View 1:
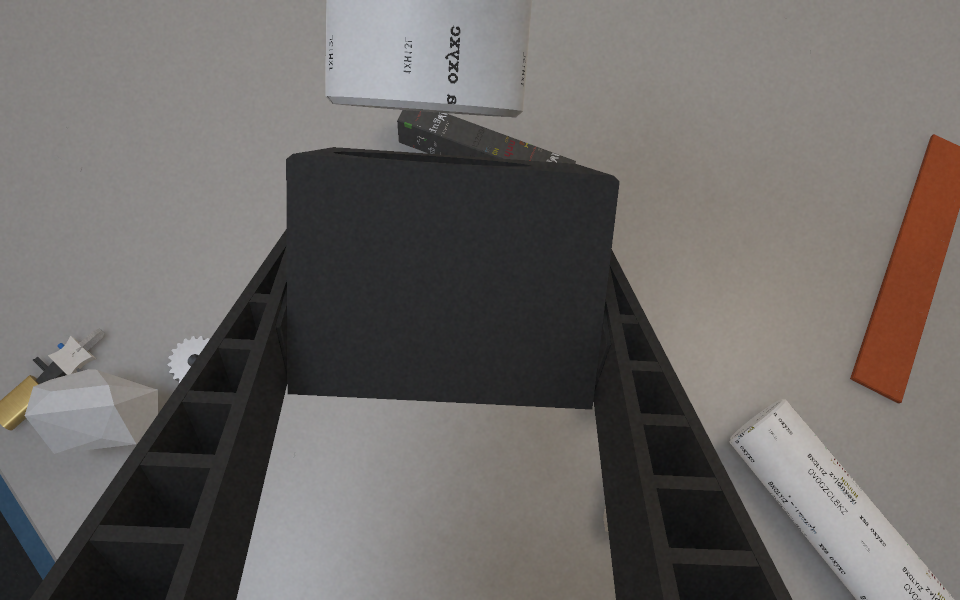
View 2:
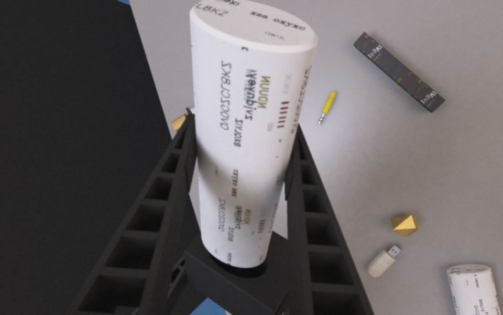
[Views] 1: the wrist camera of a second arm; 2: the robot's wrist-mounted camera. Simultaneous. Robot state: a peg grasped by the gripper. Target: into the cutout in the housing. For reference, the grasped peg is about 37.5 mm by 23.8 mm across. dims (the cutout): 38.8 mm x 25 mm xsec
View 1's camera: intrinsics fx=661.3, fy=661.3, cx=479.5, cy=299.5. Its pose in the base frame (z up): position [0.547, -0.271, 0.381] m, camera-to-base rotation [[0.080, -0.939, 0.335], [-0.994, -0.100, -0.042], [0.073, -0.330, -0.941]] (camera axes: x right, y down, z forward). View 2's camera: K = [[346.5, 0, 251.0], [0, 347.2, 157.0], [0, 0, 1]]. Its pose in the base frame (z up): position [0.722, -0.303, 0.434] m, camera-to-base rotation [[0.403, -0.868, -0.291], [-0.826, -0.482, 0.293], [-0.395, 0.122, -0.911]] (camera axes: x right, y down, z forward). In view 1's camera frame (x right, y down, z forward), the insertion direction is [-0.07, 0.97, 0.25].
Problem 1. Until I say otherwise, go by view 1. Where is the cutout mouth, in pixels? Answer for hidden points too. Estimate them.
(432, 158)

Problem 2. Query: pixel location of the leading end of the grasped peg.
(425, 110)

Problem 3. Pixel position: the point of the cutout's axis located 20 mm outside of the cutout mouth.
(438, 50)

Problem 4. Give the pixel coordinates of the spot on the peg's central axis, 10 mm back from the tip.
(428, 55)

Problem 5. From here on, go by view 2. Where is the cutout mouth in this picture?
(236, 252)

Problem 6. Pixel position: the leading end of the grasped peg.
(233, 244)

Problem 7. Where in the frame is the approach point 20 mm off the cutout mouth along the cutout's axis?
(238, 233)

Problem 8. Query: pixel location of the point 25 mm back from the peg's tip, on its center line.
(235, 219)

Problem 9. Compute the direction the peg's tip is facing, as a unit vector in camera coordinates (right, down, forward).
[-0.08, 0.67, 0.74]

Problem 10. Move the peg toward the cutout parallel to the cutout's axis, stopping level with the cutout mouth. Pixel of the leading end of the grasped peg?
(232, 252)

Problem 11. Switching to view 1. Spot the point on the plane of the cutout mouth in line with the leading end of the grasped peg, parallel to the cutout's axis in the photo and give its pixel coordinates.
(423, 158)

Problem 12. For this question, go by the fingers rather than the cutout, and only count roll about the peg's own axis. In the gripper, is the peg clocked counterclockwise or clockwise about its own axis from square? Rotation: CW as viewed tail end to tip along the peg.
Clockwise

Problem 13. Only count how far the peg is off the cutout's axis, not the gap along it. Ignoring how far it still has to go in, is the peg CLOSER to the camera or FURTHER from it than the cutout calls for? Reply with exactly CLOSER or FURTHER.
CLOSER

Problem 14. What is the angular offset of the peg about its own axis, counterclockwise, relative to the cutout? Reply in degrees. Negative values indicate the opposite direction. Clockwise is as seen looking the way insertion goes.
6

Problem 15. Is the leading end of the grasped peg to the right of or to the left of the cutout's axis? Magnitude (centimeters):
0.2 cm left

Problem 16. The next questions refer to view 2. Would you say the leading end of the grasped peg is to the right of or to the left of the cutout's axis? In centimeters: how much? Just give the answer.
0.2 cm left
